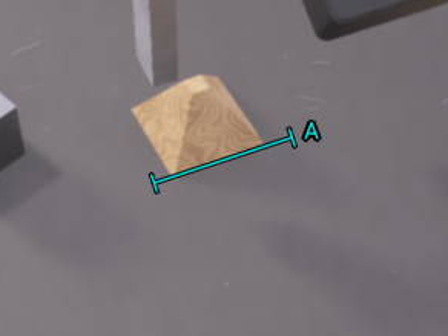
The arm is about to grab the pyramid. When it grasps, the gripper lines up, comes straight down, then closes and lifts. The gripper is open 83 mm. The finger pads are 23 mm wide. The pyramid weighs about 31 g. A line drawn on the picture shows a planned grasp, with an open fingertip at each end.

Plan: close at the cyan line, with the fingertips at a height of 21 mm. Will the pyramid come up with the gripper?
No.
